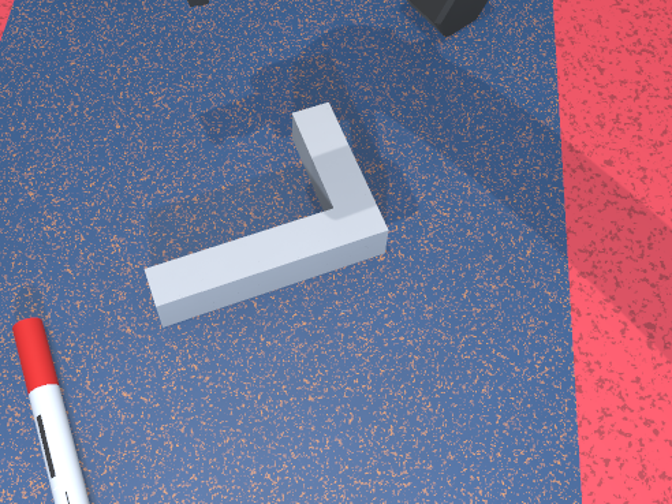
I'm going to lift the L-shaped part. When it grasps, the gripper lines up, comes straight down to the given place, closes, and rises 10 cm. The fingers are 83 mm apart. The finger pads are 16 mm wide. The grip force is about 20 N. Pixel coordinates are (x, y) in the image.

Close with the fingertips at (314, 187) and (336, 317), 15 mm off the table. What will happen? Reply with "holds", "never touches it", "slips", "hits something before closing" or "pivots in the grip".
hits something before closing
